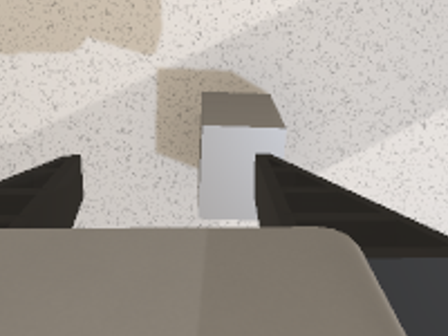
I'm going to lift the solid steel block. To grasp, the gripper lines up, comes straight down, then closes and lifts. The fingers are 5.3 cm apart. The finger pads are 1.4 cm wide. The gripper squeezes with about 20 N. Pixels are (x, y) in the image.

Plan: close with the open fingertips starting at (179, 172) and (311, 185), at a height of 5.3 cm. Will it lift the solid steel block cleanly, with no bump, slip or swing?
No
